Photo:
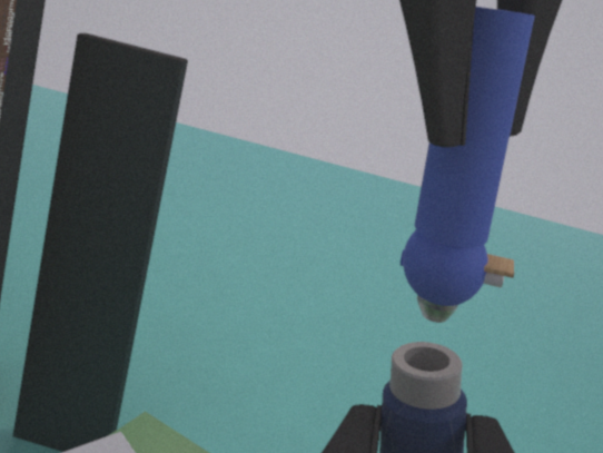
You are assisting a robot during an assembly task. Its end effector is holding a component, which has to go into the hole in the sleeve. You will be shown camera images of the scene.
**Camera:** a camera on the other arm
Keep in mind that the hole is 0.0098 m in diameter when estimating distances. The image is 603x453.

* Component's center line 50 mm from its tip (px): (480, 77)
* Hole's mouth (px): (426, 358)
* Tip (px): (434, 315)
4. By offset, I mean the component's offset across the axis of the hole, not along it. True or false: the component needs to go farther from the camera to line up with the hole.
True
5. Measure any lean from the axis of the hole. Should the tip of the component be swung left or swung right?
It should be swung right.
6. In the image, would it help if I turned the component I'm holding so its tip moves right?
Yes
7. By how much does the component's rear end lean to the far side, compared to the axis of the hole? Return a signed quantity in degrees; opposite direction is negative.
-4
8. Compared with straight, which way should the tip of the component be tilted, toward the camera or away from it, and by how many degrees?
Toward the camera, 4°
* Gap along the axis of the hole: 10.2 mm
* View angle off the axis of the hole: 61 degrees
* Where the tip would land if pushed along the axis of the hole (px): (431, 361)
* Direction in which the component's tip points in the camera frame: [-0.15, 0.97, 0.22]
